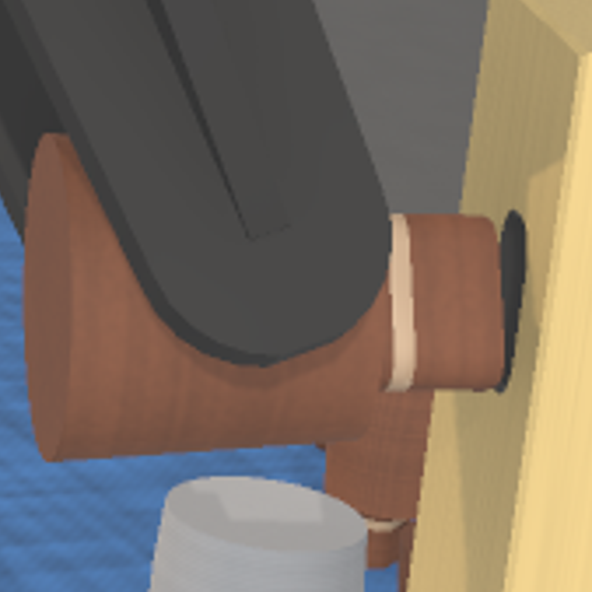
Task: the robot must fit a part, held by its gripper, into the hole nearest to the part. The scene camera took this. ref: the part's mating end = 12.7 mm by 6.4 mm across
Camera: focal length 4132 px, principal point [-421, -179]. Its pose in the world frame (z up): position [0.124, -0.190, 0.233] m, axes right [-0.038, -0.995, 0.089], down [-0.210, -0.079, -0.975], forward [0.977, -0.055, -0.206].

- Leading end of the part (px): [490, 303]
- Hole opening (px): [506, 301]
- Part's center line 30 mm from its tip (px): [77, 297]
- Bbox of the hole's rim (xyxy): [487, 213, 526, 389]
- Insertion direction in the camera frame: [1.00, 0.08, 0.06]
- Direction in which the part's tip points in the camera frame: [1.00, 0.02, 0.04]
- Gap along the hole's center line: 1.9 mm
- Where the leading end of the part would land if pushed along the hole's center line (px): [516, 305]
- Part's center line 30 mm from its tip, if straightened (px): [79, 272]
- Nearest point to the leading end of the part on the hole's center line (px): [481, 300]

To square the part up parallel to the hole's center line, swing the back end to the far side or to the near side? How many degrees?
Near side, 1°

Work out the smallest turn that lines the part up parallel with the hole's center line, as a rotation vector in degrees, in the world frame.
[4, 0, 0]

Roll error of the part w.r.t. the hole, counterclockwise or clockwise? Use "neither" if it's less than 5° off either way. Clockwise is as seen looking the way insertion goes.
Counterclockwise

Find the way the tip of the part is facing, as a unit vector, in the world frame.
[0.00, -1.00, 0.06]

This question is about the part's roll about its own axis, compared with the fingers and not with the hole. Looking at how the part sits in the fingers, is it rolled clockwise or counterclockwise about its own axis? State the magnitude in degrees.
0°

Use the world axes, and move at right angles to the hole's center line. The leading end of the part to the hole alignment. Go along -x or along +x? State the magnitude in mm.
+x, 2.4 mm

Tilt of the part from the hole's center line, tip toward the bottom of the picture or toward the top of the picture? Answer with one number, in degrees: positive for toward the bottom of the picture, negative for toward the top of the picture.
-3

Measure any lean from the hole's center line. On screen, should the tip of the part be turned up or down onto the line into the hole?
down

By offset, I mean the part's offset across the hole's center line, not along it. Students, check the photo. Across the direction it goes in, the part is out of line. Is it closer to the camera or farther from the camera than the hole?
Closer

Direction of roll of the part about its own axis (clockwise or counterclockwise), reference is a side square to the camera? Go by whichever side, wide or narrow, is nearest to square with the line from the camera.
Counterclockwise
